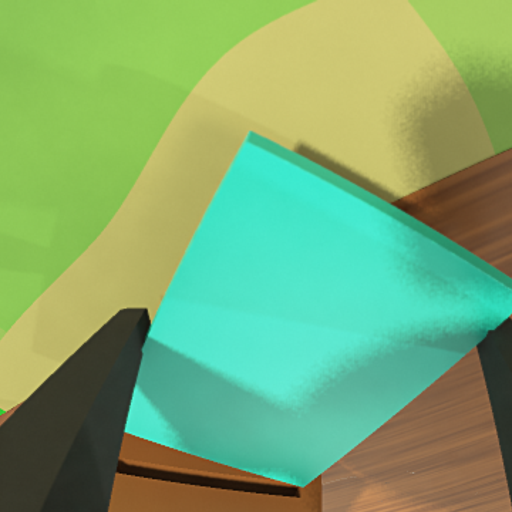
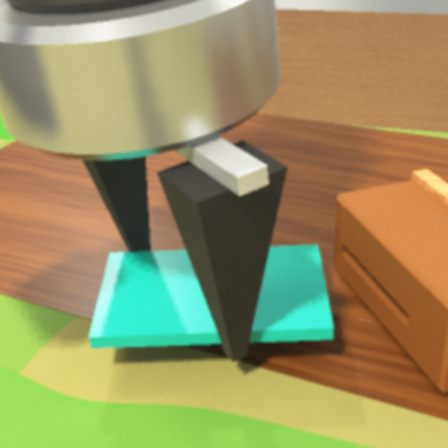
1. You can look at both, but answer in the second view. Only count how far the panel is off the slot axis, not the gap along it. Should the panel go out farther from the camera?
Yes
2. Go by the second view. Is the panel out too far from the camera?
No
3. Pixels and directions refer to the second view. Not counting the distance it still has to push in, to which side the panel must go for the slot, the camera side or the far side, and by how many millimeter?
To the far side, 0.7 mm.
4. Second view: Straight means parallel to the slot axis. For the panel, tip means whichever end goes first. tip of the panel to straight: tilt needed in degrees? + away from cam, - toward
+14°
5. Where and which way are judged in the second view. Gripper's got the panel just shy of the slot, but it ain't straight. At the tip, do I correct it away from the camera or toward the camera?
Away
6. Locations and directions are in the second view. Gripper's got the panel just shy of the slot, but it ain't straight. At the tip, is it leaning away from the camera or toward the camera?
Toward
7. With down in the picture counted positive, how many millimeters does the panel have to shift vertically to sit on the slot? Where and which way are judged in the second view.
1.2 mm
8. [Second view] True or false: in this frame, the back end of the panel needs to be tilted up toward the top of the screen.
False
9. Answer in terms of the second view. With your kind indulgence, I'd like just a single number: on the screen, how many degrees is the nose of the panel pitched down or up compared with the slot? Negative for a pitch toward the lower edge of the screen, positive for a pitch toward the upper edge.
-10°
